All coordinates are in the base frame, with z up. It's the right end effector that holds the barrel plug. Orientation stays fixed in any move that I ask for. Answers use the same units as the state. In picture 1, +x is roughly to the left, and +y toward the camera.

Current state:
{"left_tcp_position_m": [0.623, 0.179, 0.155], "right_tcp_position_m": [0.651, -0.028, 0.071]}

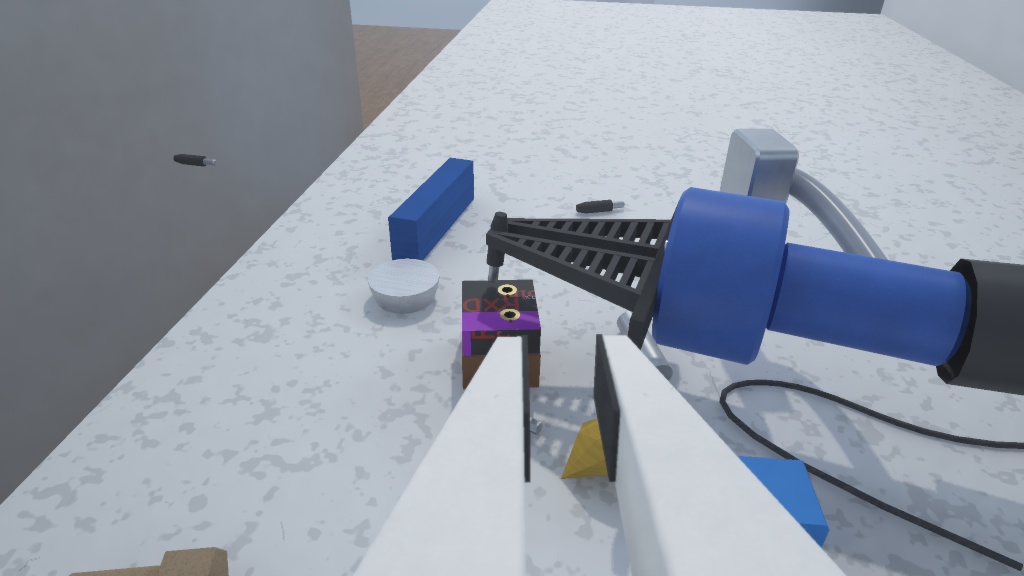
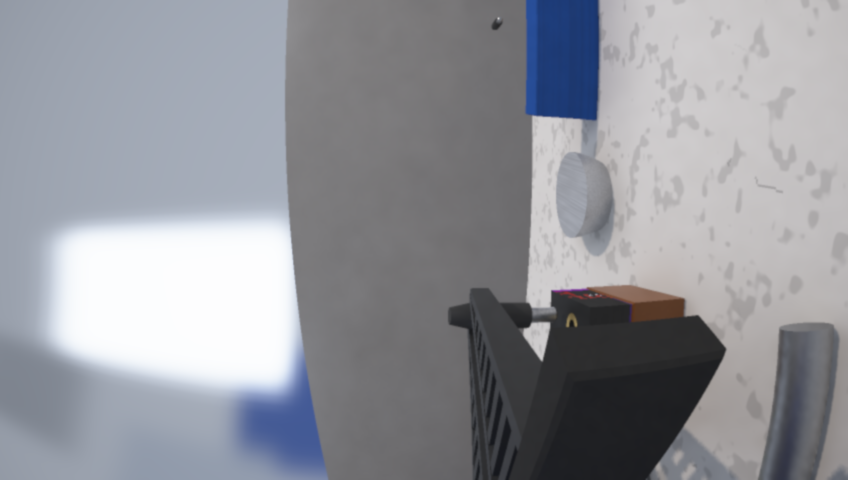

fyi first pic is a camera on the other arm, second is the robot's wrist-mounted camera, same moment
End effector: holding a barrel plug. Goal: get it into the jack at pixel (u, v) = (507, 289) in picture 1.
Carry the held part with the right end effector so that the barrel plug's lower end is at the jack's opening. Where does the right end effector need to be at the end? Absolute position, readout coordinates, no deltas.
[0.643, -0.026, 0.067]
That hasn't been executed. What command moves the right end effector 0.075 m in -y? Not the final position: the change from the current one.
[0.000, -0.075, 0.000]
